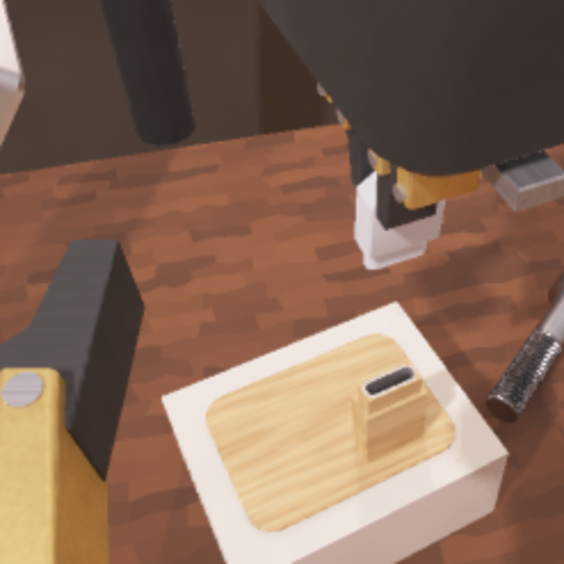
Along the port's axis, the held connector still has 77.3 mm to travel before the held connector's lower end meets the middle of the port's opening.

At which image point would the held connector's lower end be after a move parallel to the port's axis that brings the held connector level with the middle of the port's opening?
[390, 391]
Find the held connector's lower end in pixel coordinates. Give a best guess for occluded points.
[394, 256]
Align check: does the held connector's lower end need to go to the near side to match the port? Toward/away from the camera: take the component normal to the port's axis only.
No
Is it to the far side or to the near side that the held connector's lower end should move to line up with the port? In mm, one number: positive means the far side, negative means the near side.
5.4
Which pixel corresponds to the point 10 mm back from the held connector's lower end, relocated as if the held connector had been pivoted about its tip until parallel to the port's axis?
[395, 234]
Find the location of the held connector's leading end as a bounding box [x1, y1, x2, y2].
[364, 242, 424, 270]
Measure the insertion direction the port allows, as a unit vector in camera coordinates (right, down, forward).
[0.01, 0.68, 0.73]
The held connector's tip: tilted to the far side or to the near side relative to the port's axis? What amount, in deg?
4.0 degrees to the far side
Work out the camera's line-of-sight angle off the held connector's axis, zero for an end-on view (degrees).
40.7
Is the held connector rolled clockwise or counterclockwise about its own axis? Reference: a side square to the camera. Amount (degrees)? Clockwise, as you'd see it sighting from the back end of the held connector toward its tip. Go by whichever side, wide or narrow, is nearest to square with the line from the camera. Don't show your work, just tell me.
30.5 degrees counterclockwise
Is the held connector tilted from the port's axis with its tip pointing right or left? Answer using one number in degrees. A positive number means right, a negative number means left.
-3.1
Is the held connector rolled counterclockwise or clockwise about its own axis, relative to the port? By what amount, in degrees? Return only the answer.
3.5 degrees clockwise
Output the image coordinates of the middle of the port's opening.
[390, 380]
